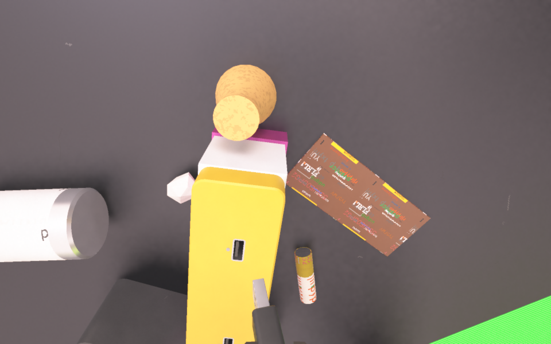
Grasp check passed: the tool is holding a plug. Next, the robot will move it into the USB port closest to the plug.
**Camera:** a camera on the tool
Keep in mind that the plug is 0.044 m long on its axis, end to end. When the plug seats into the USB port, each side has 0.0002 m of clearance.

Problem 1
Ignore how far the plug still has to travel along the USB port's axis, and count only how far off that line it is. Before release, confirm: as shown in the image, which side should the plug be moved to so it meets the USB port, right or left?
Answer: Left
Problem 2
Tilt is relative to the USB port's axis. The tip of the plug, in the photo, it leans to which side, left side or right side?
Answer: left
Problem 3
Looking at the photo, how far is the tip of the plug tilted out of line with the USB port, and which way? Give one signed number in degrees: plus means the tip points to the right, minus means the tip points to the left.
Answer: -15°
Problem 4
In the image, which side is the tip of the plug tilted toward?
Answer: Left
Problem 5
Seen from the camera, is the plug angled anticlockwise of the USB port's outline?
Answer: Yes
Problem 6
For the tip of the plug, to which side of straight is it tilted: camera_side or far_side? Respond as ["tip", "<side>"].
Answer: ["tip", "camera_side"]
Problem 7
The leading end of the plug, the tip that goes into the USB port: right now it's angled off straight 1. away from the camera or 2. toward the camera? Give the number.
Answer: 2
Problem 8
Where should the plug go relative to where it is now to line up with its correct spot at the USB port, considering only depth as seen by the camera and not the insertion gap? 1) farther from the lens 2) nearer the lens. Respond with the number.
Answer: 1
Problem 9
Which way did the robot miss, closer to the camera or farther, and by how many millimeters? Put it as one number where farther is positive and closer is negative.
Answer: -13 mm
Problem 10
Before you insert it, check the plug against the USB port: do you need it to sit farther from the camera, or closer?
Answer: Farther
